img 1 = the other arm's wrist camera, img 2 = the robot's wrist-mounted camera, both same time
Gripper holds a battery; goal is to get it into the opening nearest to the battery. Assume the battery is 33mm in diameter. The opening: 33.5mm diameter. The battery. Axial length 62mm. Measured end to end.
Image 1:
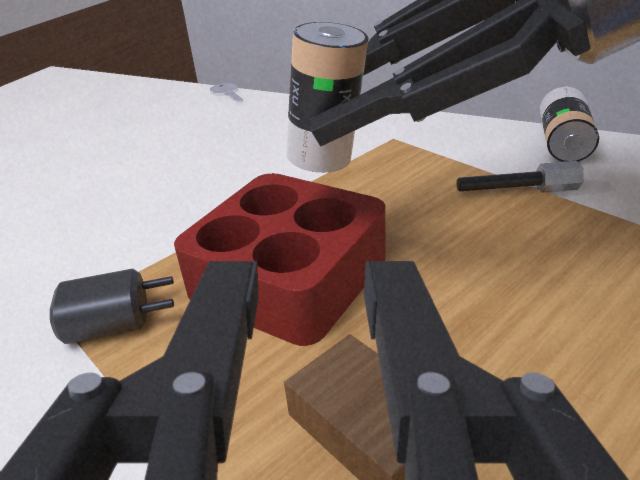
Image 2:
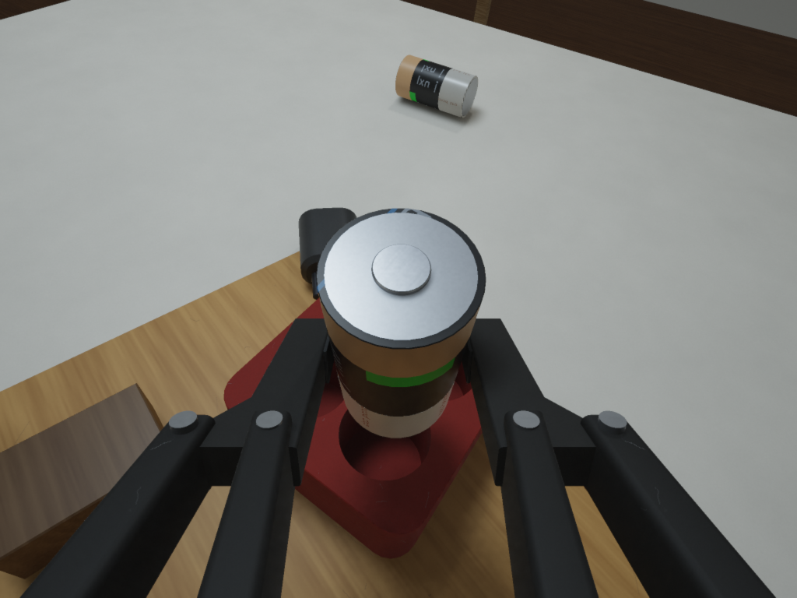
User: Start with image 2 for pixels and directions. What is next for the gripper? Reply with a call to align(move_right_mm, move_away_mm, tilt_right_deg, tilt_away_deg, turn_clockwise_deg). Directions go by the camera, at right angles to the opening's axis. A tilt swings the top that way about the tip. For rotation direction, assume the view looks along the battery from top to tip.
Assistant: align(-1.2, -1.0, 2, 9, 0)
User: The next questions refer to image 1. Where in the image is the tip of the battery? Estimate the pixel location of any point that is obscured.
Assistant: (318, 155)
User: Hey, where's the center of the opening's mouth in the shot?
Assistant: (324, 214)
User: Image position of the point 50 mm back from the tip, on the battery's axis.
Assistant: (328, 58)
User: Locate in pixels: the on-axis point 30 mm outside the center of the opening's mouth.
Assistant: (320, 164)
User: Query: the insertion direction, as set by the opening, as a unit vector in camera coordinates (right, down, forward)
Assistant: [0.08, 0.82, 0.57]
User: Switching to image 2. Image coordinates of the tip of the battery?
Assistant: (396, 383)
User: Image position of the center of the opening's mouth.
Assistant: (385, 433)
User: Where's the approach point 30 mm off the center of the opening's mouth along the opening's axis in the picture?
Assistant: (390, 392)
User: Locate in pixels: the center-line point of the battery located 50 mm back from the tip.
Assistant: (399, 300)
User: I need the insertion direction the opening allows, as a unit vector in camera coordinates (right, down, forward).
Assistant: [-0.08, 0.65, 0.76]
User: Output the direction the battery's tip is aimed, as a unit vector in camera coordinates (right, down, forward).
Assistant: [-0.02, 0.52, 0.85]
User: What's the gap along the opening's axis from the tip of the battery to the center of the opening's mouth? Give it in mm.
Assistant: 34 mm
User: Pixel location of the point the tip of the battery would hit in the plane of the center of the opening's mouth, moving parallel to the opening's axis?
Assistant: (388, 431)
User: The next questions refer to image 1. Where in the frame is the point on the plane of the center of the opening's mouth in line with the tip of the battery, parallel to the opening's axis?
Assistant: (322, 213)
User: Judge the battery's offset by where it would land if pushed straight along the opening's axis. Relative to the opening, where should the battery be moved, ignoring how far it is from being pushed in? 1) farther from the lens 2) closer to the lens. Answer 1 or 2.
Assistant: 2
